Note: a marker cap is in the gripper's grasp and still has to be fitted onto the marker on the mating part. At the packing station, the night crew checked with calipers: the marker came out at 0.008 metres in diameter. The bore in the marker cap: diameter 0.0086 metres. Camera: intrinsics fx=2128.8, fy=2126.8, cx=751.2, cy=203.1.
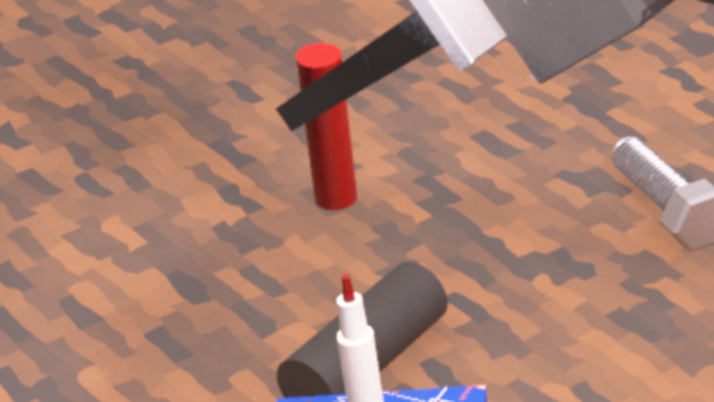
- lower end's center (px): (336,198)
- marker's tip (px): (345,276)
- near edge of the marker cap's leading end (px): (338,211)
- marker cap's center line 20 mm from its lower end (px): (329,141)
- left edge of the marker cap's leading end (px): (314,201)
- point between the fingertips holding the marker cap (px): (310,101)
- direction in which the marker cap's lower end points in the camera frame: [-0.02, 0.80, 0.60]
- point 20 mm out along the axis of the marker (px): (337,220)
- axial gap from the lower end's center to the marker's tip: 29 mm
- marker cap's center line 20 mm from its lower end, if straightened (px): (326,139)
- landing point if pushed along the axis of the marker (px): (349,282)
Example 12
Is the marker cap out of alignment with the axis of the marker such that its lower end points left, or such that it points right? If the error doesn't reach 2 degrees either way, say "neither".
neither
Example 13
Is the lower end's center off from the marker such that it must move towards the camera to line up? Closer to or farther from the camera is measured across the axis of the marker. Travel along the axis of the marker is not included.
no
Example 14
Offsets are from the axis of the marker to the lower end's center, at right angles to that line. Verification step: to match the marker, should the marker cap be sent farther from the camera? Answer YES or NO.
YES
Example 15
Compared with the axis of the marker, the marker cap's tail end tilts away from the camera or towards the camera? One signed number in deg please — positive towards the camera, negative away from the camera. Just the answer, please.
4
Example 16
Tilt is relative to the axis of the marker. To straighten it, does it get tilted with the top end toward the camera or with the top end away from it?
Top away
